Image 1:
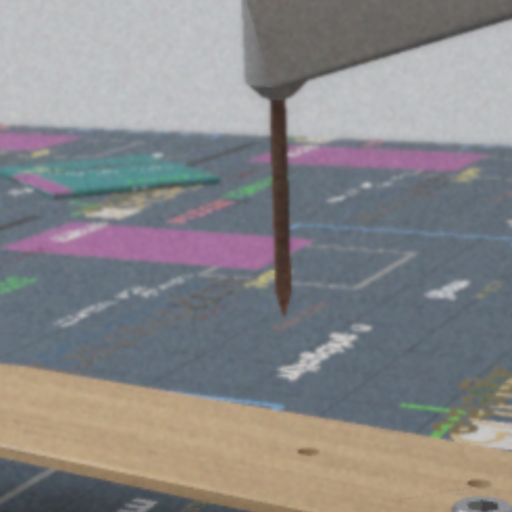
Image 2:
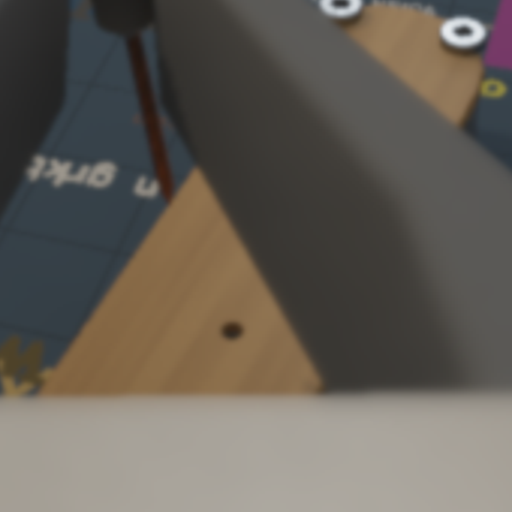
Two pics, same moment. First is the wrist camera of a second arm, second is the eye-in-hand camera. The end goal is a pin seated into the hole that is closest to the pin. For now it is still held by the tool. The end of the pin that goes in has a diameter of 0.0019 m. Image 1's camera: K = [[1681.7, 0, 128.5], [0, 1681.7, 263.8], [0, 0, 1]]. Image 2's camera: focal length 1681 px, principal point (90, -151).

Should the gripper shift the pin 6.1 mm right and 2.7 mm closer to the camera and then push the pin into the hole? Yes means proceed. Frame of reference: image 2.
No. Tilt the pin's top 6 deg right, pivoting on its tip. Then make that move, and guide it straight in.
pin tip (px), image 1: (284, 316)
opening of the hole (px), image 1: (308, 451)
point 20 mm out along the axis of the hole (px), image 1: (307, 291)
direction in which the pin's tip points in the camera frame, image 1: [0.06, 0.95, 0.30]
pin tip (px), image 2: (170, 204)
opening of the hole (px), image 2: (232, 330)
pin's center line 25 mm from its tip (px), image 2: (132, 33)
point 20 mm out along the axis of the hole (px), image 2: (223, 206)
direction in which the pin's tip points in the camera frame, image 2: [0.19, 0.85, 0.49]
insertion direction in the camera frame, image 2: [0.09, 0.86, 0.51]
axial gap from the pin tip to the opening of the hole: 18.5 mm
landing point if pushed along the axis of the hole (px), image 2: (180, 317)
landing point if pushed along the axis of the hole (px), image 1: (285, 467)
